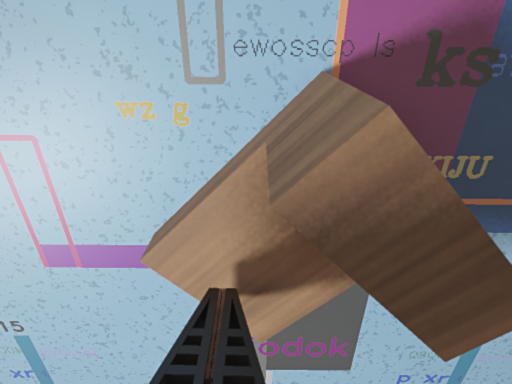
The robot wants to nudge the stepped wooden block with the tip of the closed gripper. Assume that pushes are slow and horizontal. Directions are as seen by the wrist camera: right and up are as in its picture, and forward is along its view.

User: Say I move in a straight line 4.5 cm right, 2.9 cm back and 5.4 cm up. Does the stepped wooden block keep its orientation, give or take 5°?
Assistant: No.

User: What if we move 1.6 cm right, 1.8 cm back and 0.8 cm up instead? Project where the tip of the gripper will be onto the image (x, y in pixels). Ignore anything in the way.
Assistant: (277, 301)
